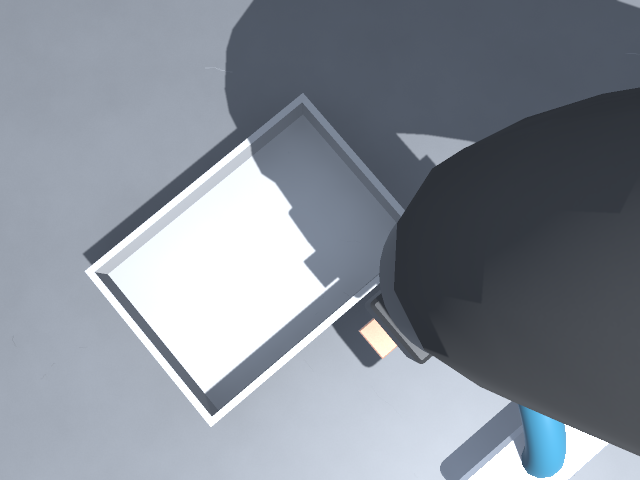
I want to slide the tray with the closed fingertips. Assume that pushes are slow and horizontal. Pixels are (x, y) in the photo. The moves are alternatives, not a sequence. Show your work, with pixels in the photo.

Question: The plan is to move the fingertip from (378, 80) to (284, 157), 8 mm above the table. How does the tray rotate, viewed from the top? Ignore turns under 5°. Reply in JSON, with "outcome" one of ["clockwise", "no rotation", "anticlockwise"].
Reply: Center of mass: (260, 258)
Looking along the push, its line passes 37 mm right of the center of mass.
Pushing on the right turns it counterclockwise.
Answer: {"outcome": "anticlockwise"}

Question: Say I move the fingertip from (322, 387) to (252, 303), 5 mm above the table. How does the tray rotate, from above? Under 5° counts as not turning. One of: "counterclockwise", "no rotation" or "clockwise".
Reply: Center of mass: (260, 258)
Looking along the push, its line passes 21 mm left of the center of mass.
Pushing on the left turns it clockwise.
Answer: clockwise

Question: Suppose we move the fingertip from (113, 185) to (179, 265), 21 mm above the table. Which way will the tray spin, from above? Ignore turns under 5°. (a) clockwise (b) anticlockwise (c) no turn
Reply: Center of mass: (260, 258)
Looking along the push, its line passes 38 mm right of the center of mass.
Pushing on the right turns it counterclockwise.
Answer: b
